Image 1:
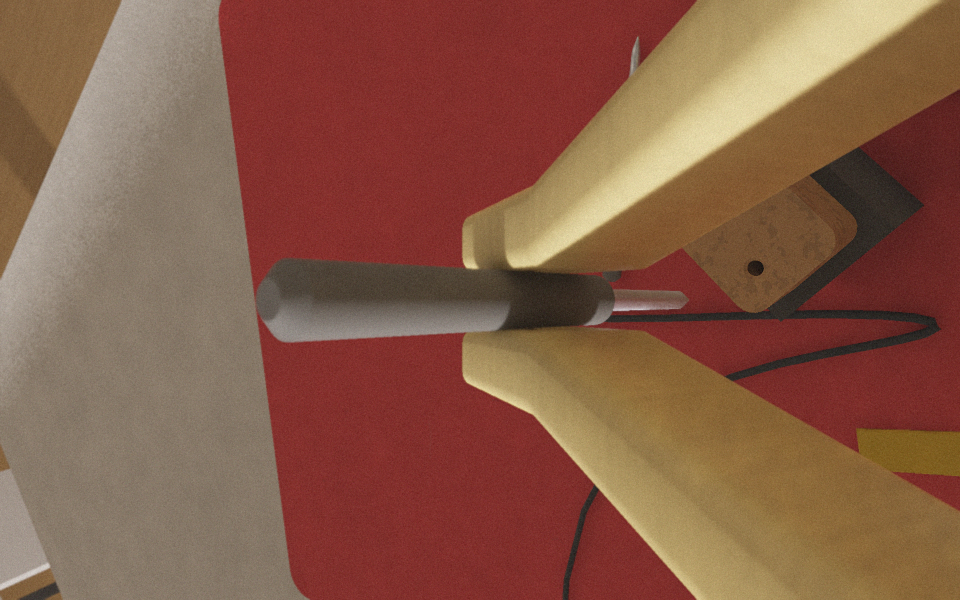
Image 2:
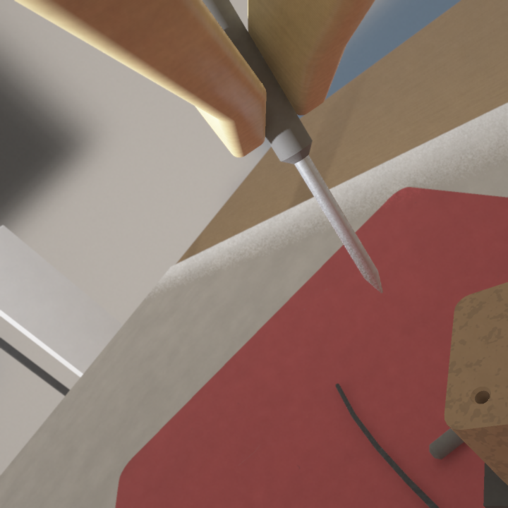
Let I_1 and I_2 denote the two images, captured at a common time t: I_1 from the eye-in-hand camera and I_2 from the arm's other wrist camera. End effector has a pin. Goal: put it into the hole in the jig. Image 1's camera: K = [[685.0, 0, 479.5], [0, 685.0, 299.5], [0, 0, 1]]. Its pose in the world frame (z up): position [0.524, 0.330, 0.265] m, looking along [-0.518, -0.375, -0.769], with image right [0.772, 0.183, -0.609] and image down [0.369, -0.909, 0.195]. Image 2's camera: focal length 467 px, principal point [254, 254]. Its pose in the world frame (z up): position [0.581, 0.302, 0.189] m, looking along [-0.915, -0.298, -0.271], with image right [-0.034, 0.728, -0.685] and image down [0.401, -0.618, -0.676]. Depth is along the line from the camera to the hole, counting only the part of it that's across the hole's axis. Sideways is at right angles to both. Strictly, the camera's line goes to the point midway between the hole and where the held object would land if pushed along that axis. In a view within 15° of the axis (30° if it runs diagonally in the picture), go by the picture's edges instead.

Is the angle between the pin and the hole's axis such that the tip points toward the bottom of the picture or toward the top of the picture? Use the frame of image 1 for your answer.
Down
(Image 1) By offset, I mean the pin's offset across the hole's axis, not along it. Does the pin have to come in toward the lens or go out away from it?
in
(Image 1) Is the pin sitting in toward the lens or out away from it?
out
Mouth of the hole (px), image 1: [754, 268]
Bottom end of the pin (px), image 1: [687, 299]
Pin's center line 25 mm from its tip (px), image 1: [631, 299]
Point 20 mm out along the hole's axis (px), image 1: [727, 282]
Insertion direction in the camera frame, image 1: [0.61, -0.19, 0.77]
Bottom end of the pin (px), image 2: [382, 292]
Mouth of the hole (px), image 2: [480, 395]
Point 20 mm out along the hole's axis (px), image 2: [434, 346]
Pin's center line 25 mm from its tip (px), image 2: [328, 203]
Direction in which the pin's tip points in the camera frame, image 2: [0.54, 0.81, 0.24]
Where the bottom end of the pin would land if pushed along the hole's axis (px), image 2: [475, 392]
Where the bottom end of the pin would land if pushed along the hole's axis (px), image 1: [747, 269]
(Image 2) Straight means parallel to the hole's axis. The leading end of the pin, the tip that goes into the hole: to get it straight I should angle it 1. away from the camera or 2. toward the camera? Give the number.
1
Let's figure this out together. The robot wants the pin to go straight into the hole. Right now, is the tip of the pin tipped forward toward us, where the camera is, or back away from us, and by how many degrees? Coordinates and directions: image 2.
Forward toward us, 3 degrees.
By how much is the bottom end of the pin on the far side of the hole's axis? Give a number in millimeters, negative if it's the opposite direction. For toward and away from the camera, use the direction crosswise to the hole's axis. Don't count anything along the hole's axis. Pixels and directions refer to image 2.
1.6
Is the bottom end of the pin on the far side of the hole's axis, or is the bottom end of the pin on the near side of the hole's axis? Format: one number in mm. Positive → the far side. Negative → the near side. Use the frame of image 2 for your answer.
1.6
